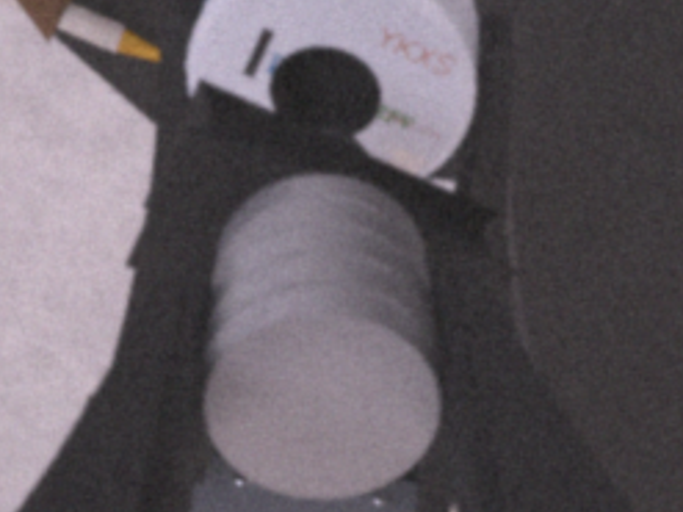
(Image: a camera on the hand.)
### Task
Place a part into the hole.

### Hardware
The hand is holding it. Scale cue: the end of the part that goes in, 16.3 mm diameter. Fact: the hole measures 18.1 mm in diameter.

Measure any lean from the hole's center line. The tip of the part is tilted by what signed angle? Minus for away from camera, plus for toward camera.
-15°

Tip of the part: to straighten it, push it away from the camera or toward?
Toward

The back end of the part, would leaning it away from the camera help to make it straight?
Yes

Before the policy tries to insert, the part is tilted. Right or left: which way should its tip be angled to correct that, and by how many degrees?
Right, 5 degrees

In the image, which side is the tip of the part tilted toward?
Left

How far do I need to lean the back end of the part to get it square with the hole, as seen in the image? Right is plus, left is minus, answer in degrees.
-5°

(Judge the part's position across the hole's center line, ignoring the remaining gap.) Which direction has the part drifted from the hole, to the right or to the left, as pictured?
It has drifted to the right.
